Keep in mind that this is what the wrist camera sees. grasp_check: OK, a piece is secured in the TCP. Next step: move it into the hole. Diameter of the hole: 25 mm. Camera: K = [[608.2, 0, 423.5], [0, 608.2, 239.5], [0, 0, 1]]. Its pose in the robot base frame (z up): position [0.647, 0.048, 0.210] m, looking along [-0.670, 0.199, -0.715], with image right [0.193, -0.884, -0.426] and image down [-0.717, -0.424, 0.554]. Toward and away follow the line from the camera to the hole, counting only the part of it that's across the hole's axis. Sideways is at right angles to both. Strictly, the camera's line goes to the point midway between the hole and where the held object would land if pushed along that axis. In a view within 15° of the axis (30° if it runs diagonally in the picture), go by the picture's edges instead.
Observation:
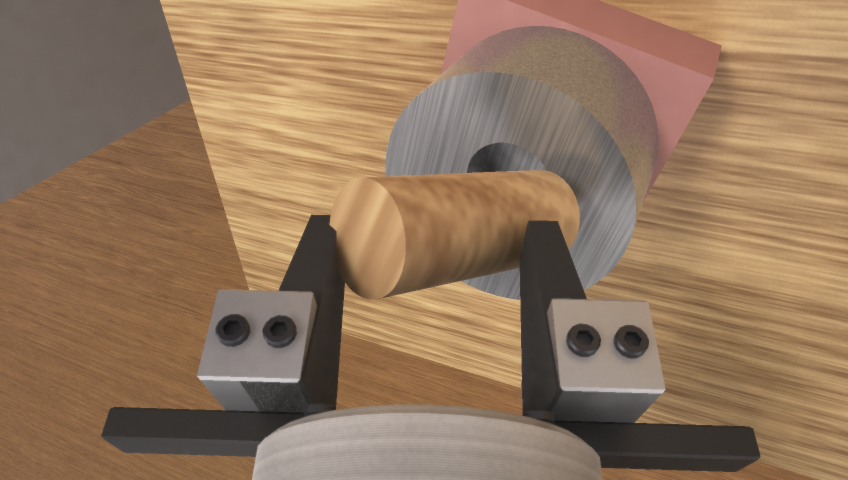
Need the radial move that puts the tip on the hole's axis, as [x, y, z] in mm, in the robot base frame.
[-0.8, 12.4, 0.0]

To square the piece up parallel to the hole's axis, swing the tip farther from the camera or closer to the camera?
Closer

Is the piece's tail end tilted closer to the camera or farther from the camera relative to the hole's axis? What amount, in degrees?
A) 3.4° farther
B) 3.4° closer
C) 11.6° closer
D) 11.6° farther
C

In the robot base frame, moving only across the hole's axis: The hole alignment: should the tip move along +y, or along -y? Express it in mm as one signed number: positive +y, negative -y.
12.4

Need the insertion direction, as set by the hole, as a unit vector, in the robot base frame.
[0.00, 0.00, -1.00]

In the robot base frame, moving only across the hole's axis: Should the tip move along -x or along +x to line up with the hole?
-x

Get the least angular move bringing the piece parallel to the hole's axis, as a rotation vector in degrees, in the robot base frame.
[28, -15, 0]
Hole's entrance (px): x=507, y=182
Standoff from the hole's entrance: 9.3 mm
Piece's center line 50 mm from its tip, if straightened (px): x=469, y=342
